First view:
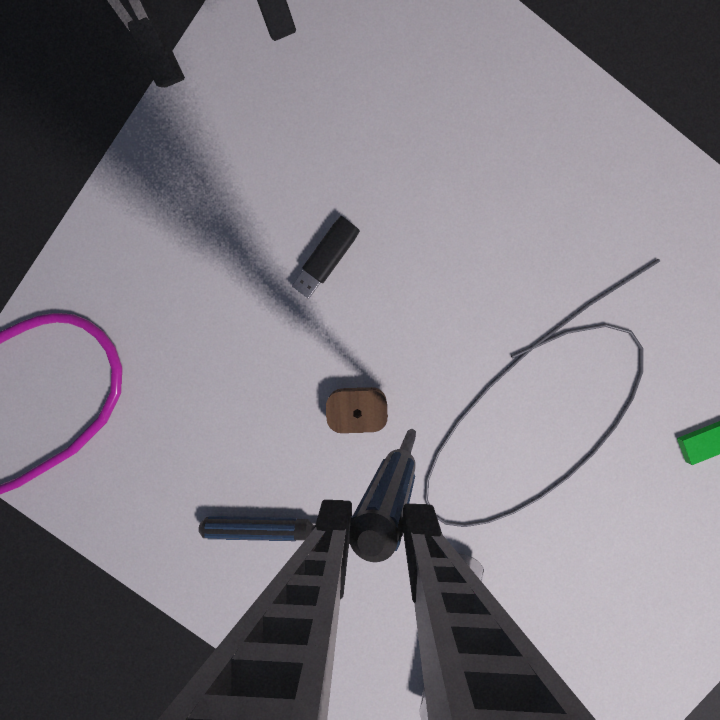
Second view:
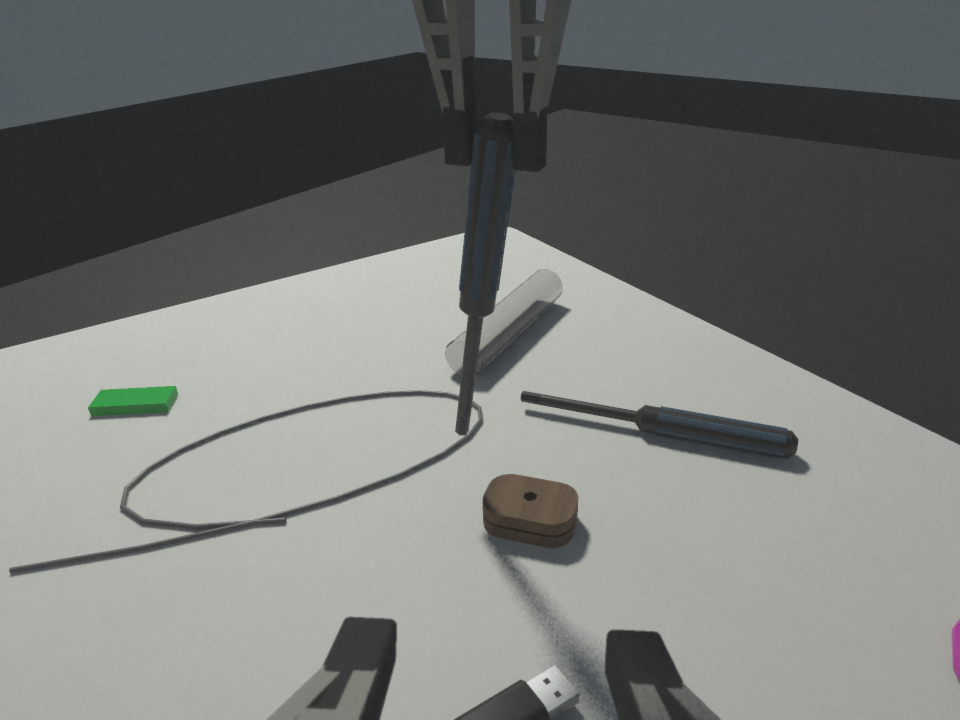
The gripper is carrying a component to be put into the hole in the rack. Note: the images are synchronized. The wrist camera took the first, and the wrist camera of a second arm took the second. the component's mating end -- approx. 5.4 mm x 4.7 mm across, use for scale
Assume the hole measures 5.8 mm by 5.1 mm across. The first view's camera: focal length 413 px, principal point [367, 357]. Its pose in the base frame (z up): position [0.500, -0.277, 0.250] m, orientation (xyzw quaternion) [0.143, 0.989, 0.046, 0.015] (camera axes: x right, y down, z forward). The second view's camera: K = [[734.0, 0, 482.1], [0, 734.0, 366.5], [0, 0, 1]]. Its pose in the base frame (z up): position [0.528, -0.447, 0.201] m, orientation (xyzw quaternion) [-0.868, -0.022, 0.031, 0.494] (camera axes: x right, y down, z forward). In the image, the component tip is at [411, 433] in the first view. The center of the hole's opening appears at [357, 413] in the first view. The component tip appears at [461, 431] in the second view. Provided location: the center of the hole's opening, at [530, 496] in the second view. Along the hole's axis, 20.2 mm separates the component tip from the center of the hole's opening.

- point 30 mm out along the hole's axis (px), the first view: [355, 427]
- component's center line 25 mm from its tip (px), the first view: [407, 444]
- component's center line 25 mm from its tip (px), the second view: [467, 382]
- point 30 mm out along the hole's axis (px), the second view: [530, 433]
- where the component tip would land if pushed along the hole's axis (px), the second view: [464, 472]
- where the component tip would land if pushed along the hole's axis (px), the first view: [408, 423]
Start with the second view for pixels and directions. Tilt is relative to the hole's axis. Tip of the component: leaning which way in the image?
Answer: Left
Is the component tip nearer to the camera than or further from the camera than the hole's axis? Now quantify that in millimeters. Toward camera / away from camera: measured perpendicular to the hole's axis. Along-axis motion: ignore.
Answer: 16 mm further
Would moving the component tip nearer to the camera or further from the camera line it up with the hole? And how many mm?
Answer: 16 mm nearer
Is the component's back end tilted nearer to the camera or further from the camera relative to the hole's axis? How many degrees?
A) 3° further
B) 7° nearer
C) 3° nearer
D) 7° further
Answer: B
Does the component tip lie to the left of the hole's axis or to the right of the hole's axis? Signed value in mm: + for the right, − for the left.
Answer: -26
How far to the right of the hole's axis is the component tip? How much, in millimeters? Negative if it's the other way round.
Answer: -26
